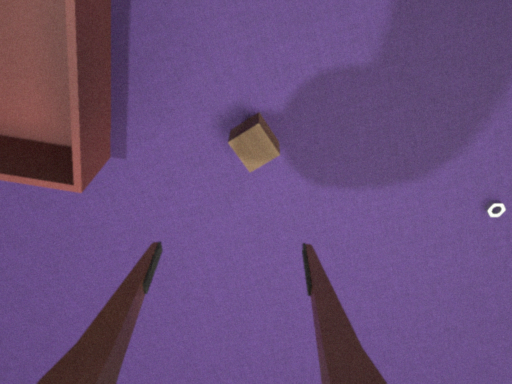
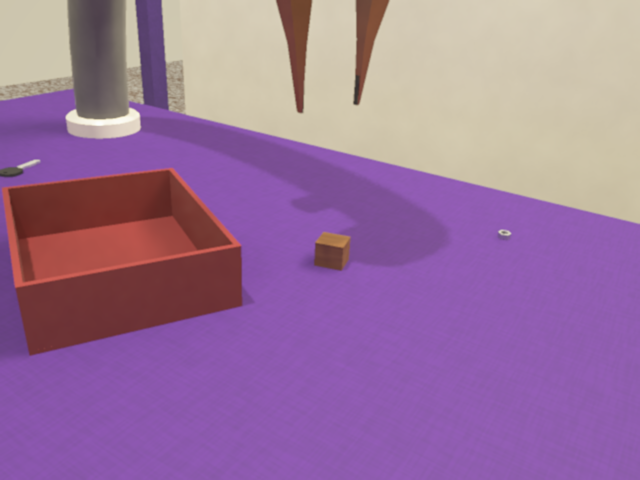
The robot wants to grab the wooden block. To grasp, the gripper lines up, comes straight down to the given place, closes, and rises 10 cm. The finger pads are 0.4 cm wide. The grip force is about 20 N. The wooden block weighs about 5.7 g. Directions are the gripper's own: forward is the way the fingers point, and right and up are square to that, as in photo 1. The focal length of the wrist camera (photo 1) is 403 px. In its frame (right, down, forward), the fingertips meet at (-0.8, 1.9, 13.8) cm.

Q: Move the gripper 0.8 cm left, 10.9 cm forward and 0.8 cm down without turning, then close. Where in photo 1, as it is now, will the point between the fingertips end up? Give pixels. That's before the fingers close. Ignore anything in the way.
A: (232, 145)

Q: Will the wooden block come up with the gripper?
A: No
